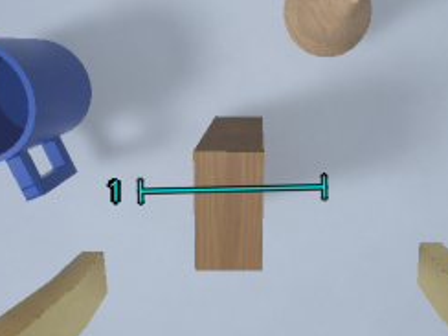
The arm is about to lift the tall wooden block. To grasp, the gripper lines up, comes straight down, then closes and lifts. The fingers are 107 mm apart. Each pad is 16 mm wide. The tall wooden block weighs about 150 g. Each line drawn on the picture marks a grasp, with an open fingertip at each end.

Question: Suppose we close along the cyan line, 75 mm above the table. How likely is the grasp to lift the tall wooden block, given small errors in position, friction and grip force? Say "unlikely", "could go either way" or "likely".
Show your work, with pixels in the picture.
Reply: Open fingertips: [140, 191] and [324, 186]
Way in: clear.
The fingers overlap it by 39 mm from their tips.
Width at the pads: 34 mm
Once gripped, the pads press on it head-on.
Weight: about 150 g
Center of mass: [234, 180], 1 mm horizontally from the middle of where it's gripped
The pads can hold that.
Answer: likely
